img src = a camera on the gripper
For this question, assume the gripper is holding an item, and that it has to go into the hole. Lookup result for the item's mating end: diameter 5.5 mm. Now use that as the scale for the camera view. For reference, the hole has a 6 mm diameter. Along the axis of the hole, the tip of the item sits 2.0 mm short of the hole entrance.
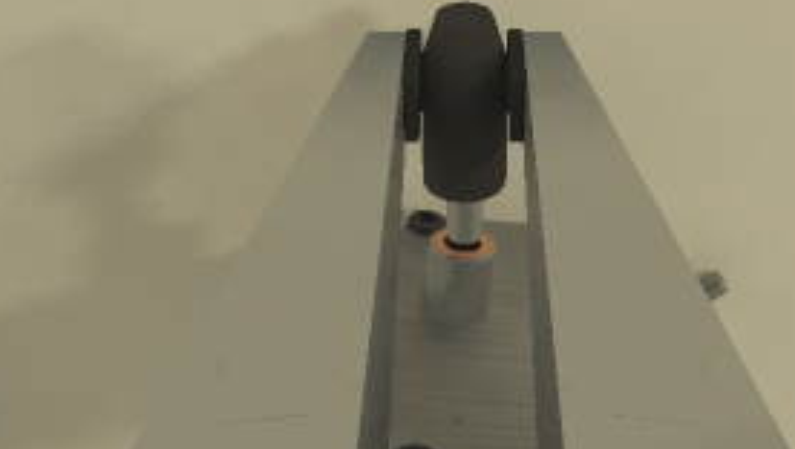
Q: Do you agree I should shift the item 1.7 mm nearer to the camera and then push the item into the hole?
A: No. That move goes the wrong way. Tilt the item's rear end 5.7° to the right and 8.8° further from the camera, pivoting on its tip. Shift the item 1.7 mm further from the camera. Then slide it straight in.
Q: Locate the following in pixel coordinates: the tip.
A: (464, 237)
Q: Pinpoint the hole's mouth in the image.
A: (462, 242)
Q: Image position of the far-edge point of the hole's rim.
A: (463, 233)
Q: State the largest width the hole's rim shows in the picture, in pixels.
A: 38
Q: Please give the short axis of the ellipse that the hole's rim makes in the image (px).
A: 19
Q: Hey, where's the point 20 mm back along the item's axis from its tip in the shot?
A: (464, 127)
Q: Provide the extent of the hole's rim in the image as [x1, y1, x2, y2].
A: [443, 233, 481, 252]
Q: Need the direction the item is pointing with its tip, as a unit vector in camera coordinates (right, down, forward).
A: [0.00, 0.85, 0.52]
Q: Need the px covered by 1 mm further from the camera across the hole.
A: 3.2
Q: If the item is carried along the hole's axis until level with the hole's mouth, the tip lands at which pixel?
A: (463, 248)
